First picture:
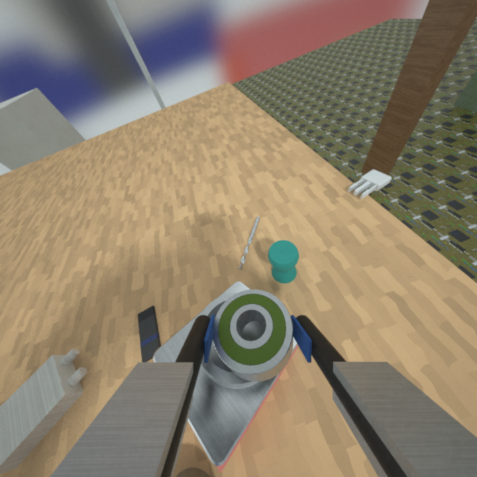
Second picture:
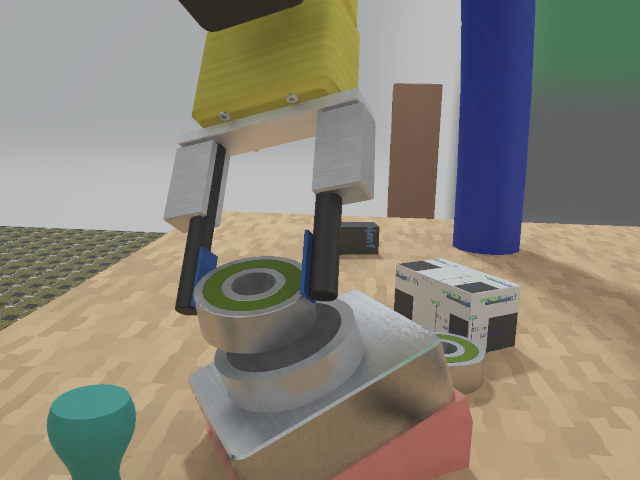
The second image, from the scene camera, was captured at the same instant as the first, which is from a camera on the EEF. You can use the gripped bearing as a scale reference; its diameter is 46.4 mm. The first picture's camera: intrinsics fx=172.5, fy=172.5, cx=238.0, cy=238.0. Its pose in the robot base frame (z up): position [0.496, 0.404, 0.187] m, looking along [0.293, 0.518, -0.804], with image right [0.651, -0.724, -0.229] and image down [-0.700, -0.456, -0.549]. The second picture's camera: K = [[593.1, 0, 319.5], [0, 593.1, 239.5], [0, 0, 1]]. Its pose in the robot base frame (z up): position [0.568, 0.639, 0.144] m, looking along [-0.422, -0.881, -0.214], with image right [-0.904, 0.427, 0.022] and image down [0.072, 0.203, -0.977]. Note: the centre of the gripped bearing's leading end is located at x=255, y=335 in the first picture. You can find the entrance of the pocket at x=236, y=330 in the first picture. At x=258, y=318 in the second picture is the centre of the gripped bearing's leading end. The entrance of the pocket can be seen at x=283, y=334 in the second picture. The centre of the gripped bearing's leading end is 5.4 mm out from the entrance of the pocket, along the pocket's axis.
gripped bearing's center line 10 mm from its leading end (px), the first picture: x=252, y=328
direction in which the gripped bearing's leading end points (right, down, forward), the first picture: [0.21, 0.74, 0.63]
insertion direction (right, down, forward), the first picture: [-0.01, 0.76, 0.65]
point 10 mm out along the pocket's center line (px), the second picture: x=275, y=312
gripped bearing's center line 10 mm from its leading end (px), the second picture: x=255, y=296
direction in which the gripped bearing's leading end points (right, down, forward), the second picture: [0.08, 0.90, 0.43]
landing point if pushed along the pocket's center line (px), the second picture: x=263, y=329
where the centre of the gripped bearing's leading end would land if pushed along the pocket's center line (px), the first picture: x=254, y=338
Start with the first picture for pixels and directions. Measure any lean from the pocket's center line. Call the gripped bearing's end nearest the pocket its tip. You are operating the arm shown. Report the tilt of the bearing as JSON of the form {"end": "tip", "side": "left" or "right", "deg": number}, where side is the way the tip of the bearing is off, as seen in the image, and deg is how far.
{"end": "tip", "side": "right", "deg": 13}
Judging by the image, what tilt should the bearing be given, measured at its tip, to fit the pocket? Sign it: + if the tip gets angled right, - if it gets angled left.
-13°
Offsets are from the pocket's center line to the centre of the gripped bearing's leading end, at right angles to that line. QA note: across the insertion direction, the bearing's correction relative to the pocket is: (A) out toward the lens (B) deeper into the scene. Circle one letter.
B
